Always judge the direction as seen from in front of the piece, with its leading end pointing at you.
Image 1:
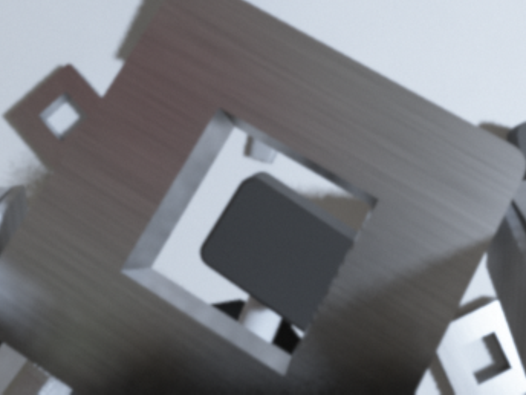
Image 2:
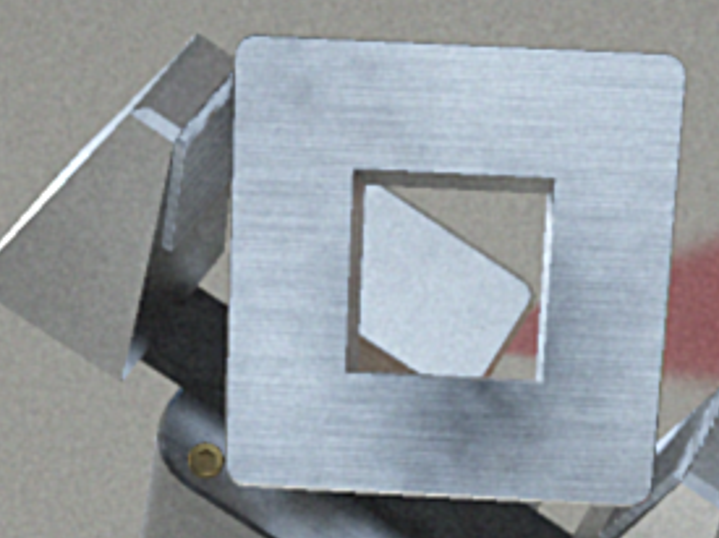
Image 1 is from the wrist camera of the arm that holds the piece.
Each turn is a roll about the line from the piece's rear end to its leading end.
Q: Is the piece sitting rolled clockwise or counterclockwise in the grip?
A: counterclockwise
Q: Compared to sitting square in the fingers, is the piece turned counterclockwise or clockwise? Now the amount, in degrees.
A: counterclockwise, 30 degrees
